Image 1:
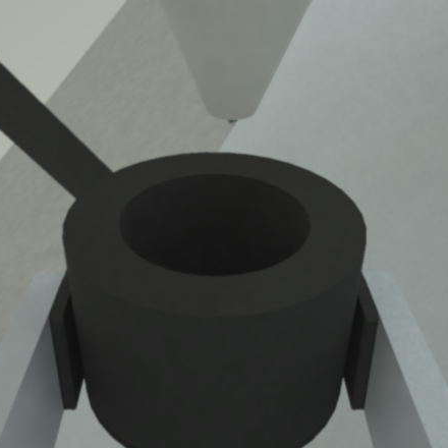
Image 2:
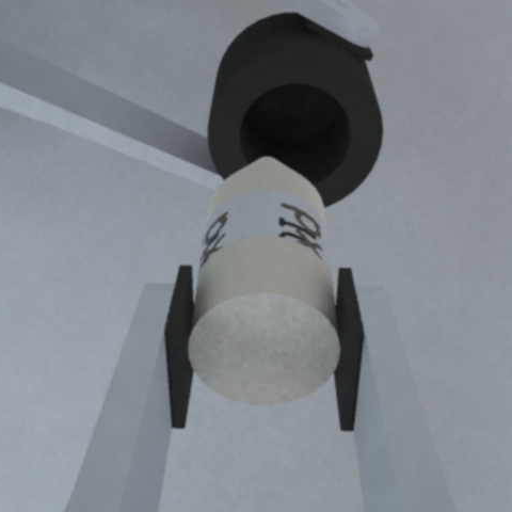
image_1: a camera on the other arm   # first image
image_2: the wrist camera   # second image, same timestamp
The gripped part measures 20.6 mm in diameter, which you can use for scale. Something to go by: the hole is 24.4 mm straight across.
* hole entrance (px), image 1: (214, 219)
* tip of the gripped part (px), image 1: (231, 110)
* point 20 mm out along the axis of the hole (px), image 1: (215, 63)
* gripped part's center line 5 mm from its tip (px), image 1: (232, 62)
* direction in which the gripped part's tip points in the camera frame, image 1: [-0.01, 0.80, 0.60]
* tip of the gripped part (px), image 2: (267, 168)
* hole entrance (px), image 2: (294, 137)
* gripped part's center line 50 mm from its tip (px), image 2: (264, 336)
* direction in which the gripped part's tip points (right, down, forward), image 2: [0.01, -0.61, 0.79]
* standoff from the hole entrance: 17 mm
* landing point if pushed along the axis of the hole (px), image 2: (267, 131)
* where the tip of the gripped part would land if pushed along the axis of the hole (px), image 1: (228, 245)
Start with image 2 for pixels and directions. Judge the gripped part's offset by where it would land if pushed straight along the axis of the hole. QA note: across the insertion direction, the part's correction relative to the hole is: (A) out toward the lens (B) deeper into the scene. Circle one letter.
B
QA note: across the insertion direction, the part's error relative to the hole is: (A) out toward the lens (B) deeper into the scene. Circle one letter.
A
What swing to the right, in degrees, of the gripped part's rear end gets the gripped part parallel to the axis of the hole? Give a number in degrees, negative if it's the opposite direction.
0.0
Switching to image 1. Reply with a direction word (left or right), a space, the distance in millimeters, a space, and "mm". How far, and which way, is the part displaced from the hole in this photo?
right 2 mm
